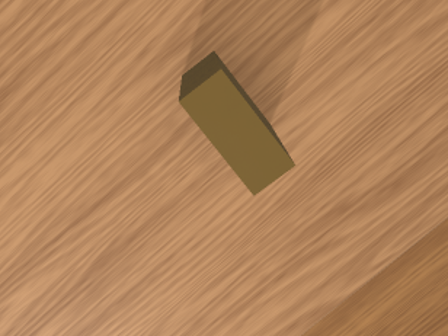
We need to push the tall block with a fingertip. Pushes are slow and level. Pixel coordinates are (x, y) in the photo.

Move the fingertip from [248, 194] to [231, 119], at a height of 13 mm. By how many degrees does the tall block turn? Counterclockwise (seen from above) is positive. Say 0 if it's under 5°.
0

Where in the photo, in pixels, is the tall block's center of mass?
[231, 114]

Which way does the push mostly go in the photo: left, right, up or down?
up
